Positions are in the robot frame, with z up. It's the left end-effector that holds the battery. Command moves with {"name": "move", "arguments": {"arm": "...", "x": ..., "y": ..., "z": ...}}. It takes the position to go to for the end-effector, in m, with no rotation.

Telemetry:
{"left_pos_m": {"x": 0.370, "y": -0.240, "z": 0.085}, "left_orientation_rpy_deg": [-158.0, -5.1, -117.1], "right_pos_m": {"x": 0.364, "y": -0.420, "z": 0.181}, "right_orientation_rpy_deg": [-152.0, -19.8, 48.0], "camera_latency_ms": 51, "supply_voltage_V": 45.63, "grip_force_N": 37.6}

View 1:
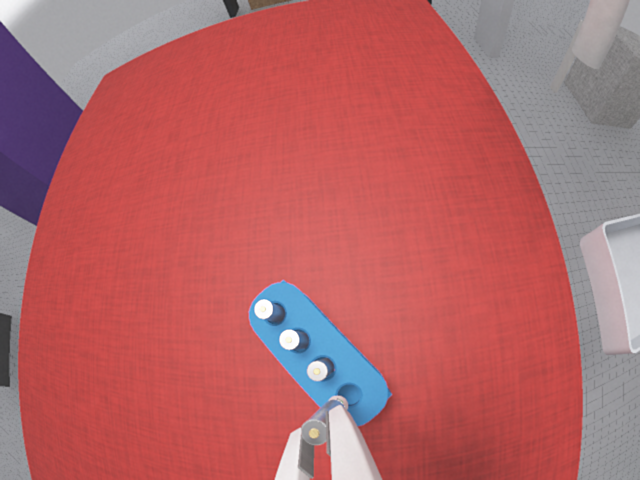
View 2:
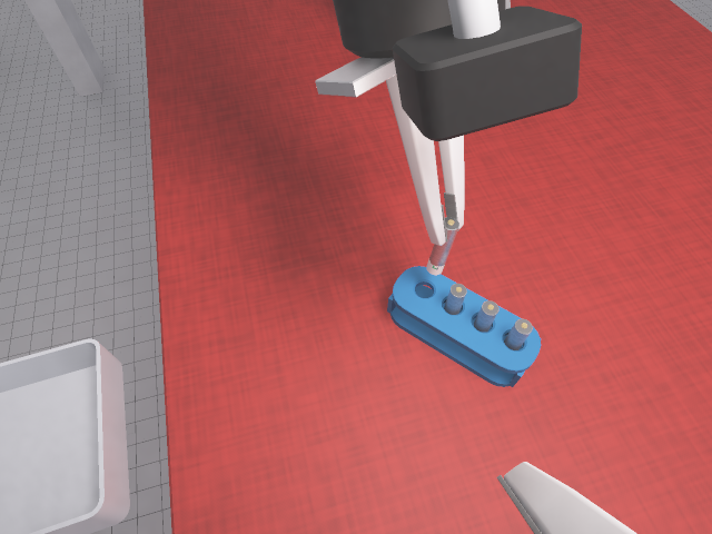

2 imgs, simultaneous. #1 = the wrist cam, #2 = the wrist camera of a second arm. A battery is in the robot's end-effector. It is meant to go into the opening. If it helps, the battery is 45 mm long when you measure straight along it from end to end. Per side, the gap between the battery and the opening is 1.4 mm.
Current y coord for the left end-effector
-0.240 m

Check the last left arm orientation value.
[-158.0, -5.1, -117.1]
